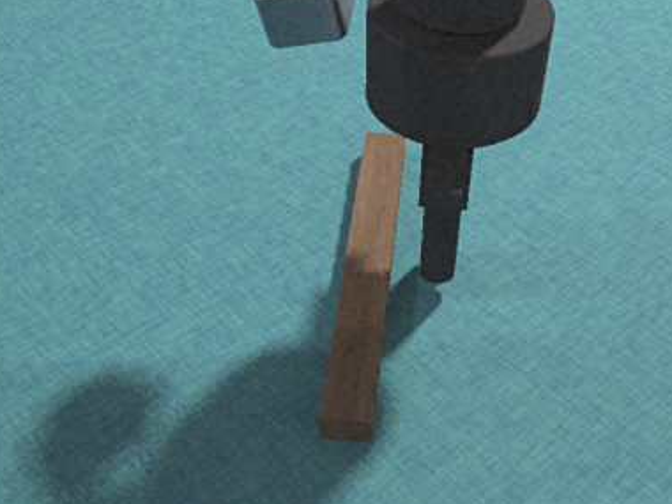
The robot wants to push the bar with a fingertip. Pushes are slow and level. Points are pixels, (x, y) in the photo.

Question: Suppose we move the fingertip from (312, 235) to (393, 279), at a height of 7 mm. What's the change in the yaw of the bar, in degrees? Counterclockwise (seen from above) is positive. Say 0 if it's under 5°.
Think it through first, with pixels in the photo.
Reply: In the photo, it goes mostly right.
The center of mass is at (368, 265).
The push's line passes through the center of mass.
Pushing right, through the center of mass, slides it with almost no turn.
Answer: 0
